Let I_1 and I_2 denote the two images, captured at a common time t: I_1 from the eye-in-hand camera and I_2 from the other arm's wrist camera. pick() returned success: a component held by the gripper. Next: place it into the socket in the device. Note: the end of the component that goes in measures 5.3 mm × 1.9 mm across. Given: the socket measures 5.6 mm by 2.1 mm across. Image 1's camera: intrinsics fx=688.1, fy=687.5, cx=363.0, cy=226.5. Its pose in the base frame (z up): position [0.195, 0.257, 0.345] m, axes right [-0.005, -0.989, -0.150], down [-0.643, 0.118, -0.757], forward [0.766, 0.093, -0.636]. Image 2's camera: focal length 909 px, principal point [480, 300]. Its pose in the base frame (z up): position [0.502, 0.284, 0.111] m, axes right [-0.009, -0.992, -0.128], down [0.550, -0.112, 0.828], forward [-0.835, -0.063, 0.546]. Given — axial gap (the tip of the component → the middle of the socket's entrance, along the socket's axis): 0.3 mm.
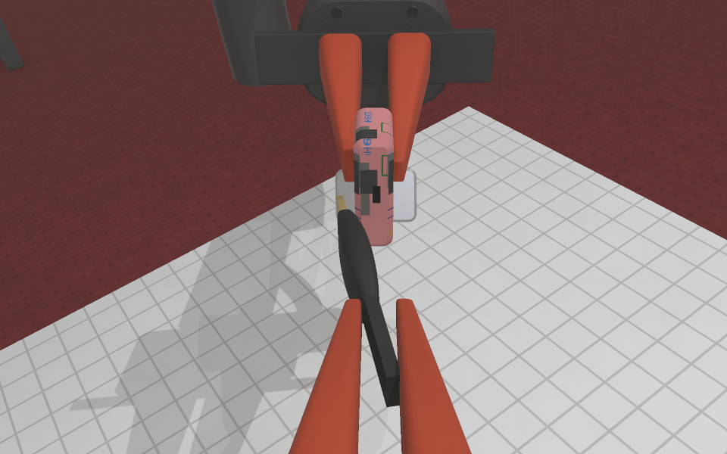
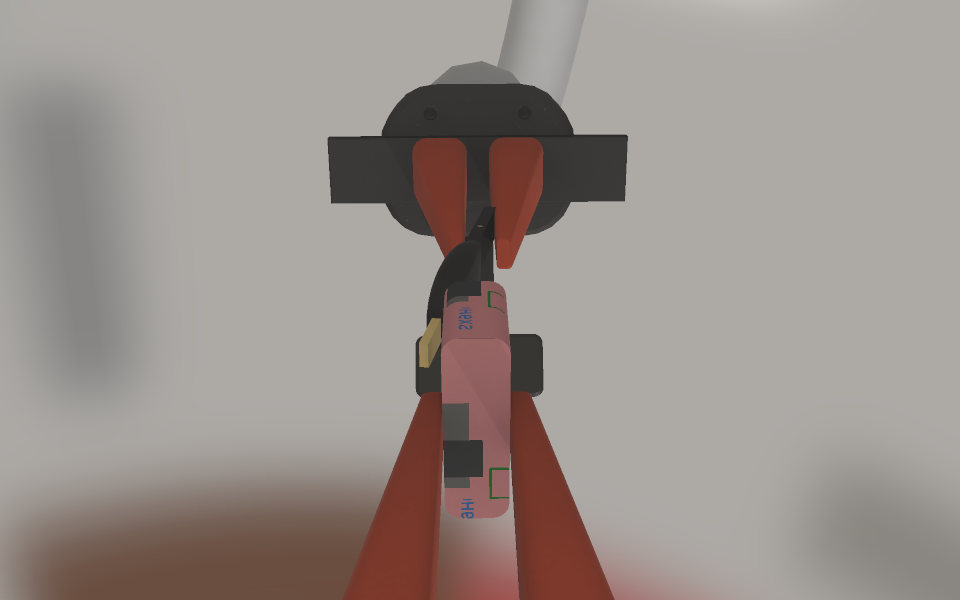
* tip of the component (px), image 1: [339, 203]
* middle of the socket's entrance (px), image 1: [376, 194]
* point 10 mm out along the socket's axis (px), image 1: [376, 211]
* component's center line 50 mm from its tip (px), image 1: [368, 304]
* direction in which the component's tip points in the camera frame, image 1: [-0.17, -0.51, 0.84]
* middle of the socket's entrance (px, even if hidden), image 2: [479, 367]
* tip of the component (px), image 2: [423, 356]
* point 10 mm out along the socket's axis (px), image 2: [479, 343]
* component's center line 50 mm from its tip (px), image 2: [470, 260]
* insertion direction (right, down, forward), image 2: [0.01, 0.43, -0.90]
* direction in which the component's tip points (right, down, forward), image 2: [-0.18, 0.41, -0.89]
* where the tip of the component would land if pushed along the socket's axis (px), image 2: [423, 356]
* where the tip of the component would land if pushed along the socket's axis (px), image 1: [339, 202]
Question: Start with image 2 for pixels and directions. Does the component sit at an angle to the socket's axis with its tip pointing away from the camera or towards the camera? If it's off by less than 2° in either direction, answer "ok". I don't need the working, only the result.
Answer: ok
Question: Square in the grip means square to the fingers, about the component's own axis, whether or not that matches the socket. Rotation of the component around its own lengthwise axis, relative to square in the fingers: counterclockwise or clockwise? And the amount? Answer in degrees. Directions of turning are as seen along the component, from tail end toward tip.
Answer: 0°
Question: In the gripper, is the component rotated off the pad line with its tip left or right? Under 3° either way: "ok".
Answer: left
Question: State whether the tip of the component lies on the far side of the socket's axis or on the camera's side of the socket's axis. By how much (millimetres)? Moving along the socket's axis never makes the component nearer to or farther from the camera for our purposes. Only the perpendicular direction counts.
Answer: camera's side, 2.0 mm
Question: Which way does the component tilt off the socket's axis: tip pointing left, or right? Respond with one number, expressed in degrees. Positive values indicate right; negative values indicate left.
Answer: -11
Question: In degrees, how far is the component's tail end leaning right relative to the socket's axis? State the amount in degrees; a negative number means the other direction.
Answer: 11
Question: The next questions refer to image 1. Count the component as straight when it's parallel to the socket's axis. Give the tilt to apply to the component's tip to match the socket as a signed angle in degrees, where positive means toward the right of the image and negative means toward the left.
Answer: +11°
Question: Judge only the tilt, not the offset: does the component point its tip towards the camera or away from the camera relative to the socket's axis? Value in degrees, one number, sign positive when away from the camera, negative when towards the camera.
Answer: 1
